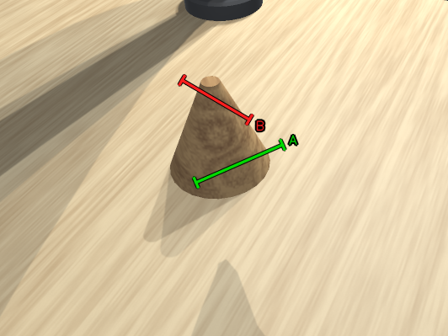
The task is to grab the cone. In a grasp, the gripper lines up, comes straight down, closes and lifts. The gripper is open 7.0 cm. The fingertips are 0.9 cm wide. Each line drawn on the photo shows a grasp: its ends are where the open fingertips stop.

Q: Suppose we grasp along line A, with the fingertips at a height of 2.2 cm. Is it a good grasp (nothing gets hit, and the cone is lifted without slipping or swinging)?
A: No
